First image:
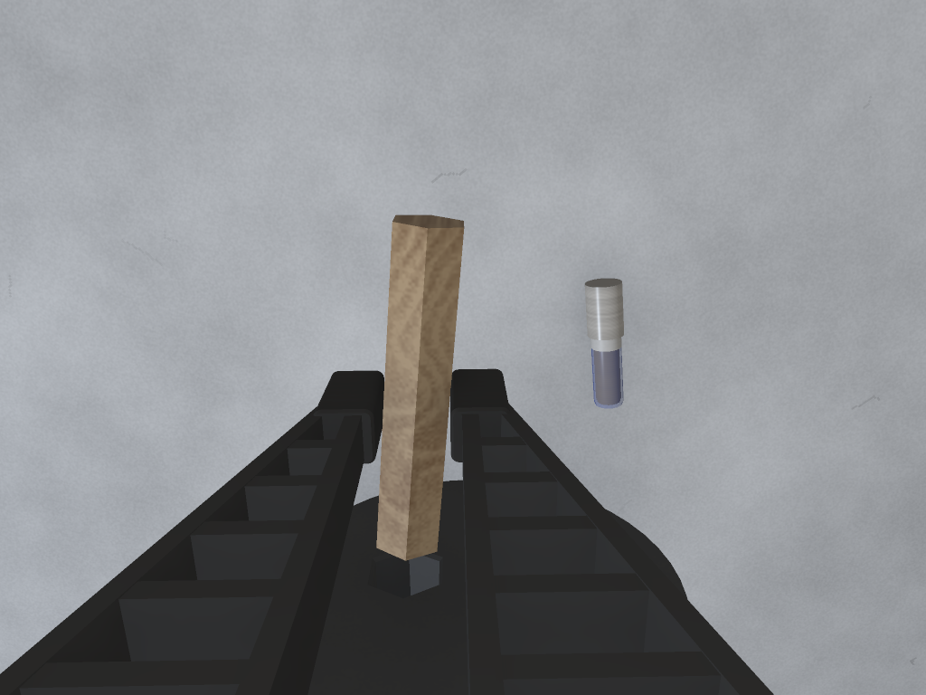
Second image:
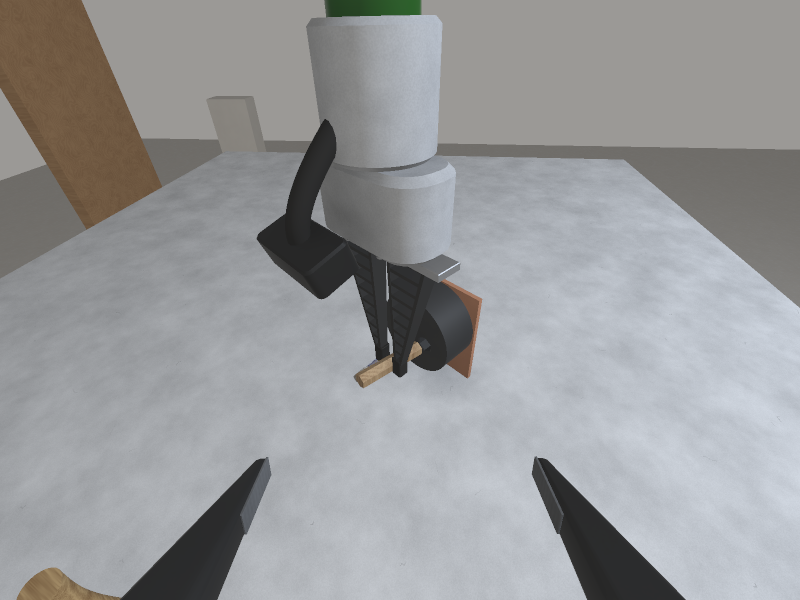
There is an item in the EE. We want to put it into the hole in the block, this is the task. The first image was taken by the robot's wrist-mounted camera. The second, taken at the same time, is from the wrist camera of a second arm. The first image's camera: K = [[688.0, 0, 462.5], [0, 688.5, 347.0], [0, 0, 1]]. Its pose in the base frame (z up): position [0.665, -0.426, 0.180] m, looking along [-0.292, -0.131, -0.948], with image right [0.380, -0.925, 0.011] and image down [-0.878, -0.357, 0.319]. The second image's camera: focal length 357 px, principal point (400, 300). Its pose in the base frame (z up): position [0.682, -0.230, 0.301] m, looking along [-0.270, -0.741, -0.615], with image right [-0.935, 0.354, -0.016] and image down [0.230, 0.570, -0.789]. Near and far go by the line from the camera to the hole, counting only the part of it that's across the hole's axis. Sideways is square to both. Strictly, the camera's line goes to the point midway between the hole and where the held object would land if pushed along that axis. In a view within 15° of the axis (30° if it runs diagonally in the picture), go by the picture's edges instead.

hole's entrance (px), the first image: (406, 570)
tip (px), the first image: (407, 539)
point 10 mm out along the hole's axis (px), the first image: (404, 529)
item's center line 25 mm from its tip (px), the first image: (415, 429)
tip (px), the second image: (417, 347)
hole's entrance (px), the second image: (424, 344)
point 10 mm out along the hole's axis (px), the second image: (417, 349)
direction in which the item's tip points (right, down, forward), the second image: [0.78, -0.38, 0.49]
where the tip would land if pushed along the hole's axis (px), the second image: (423, 342)
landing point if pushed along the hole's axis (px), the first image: (409, 575)

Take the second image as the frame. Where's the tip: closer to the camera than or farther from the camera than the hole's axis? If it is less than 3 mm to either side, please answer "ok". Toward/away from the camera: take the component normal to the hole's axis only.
ok

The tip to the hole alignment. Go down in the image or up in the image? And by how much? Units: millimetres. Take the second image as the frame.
1 mm down

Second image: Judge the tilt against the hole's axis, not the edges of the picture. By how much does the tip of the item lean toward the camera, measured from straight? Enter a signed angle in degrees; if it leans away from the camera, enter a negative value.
2.0°

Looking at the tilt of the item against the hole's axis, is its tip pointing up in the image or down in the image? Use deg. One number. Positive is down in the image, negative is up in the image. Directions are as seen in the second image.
5.0

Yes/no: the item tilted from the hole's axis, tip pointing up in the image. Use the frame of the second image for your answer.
no

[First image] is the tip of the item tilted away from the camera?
yes
